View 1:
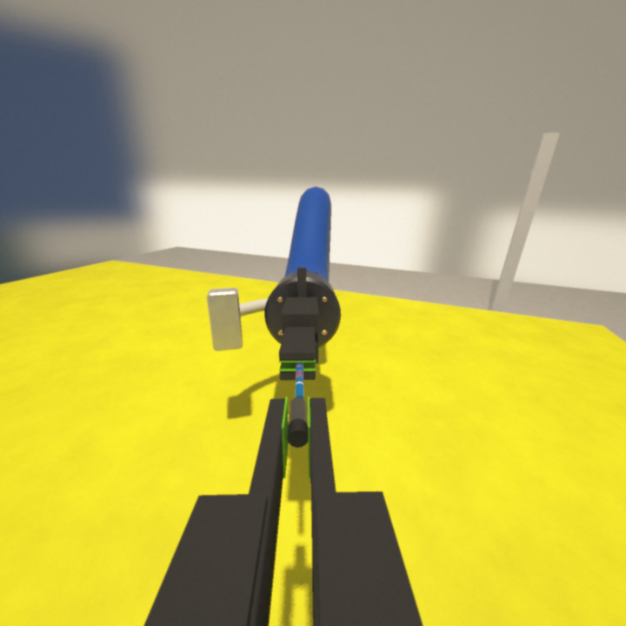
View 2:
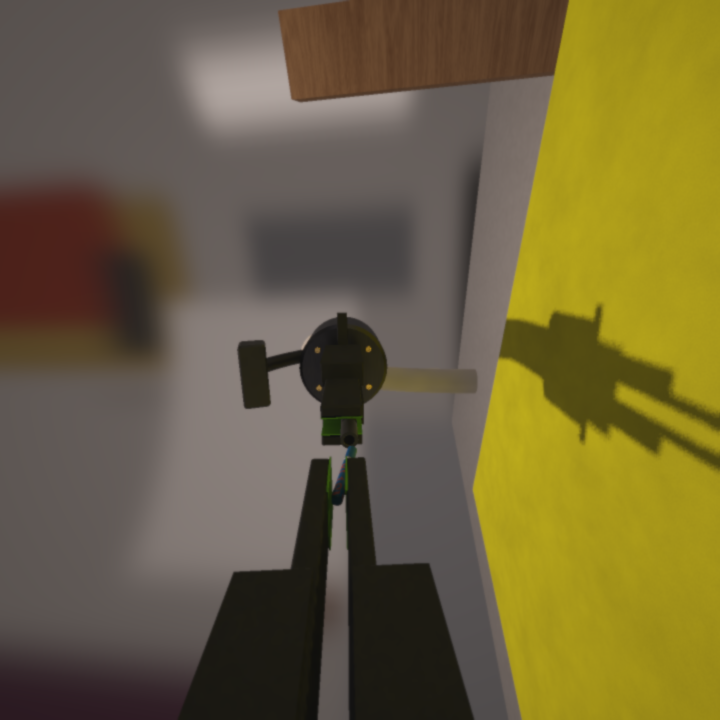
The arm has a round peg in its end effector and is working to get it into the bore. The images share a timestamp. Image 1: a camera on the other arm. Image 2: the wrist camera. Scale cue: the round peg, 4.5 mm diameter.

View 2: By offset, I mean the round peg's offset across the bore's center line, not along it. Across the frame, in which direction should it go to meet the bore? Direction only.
left
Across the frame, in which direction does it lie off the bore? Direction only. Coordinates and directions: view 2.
right
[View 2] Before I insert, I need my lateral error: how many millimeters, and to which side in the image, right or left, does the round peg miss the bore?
1.4 mm, right
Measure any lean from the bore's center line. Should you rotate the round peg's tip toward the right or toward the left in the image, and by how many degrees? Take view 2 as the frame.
Toward the left, 10°
